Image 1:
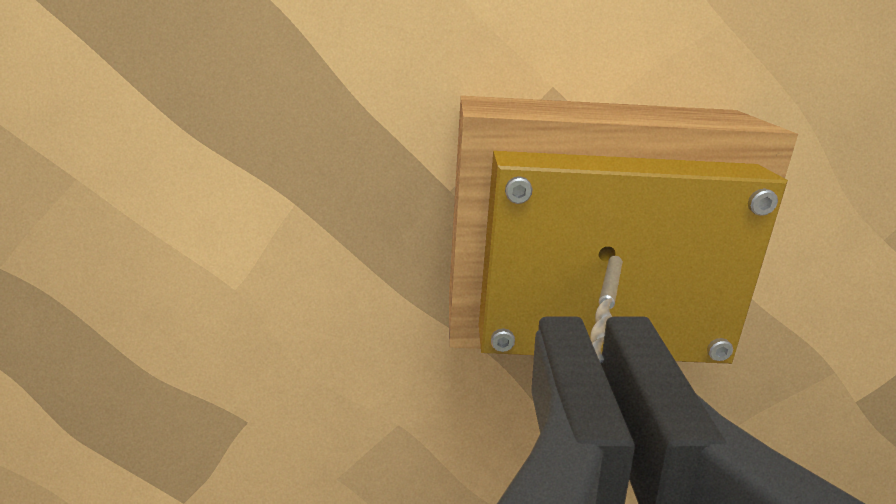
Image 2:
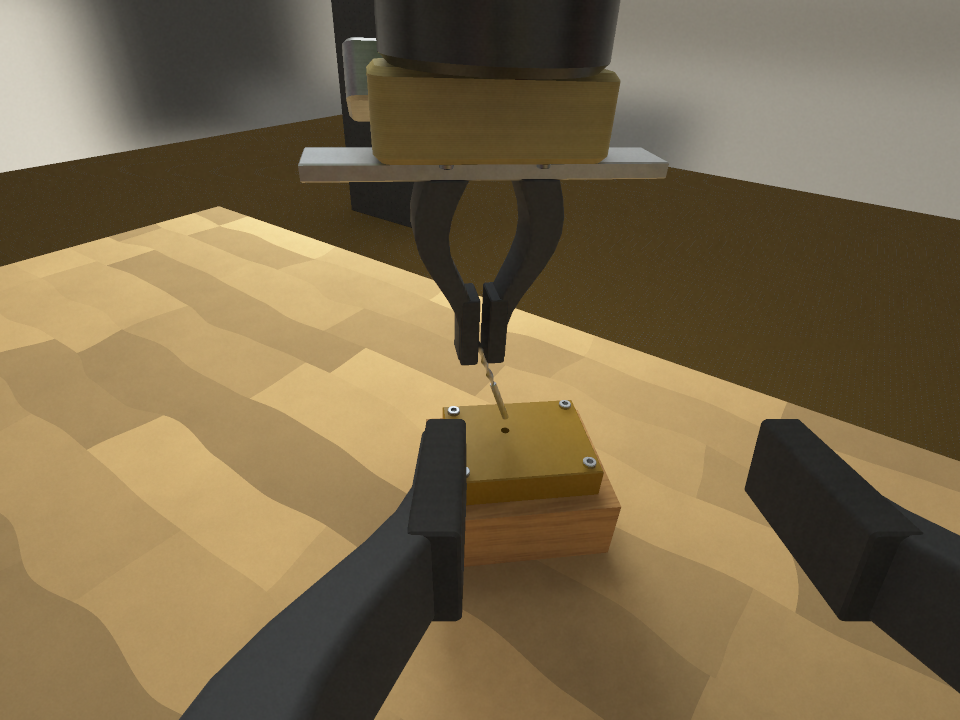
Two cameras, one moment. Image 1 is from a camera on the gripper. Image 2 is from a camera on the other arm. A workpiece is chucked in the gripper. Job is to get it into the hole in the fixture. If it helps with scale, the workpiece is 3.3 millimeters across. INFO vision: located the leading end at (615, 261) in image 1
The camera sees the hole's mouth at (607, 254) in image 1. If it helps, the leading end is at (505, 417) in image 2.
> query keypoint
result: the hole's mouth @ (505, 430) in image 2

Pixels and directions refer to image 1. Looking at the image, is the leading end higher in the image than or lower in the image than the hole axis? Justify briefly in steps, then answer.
Leading end at (615, 261), hole at (607, 254)
Gap along the axis ≈ 7.4 mm
Pushed straight in, it lands at (607, 249)
Its miss has a component of 4.7 px toward the top of the picture
Scale that way ≈ 3.56 px/mm
Offset = 4.7 / 3.56 = 1.3 mm
Answer: Higher
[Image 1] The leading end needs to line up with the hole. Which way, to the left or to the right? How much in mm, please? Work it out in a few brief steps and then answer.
Leading end at (615, 261), hole at (607, 254)
Gap along the axis ≈ 7.4 mm
Pushed straight in, it lands at (607, 249)
Its miss has a component of 0.1 px to the right
Scale that way ≈ 3.87 px/mm
Offset = 0.1 / 3.87 = 0.0 mm
Answer: 0.0 mm
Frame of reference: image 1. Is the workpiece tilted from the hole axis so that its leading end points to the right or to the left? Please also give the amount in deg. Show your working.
Leading end at (615, 261)
30 mm back along its center line: (603, 318)
If it were straight, that would be at (656, 325)
The difference has a component of 50.6 px to the left
At about 5.02 px/mm, that's 50.6 / 5.02 = 10.1 mm
Its back end leans asin(10.1 / 30) = 20° that way, so its leading end points to the right
Answer: Right, 20 degrees
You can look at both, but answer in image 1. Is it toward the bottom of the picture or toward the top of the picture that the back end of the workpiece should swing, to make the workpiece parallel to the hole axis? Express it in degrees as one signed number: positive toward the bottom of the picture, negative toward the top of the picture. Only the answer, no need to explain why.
1
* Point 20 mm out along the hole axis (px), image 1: (629, 290)
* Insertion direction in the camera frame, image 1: [0.00, -0.41, 0.91]
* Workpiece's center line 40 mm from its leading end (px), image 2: (482, 356)
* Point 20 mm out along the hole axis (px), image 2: (508, 399)
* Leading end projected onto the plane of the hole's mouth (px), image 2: (504, 428)
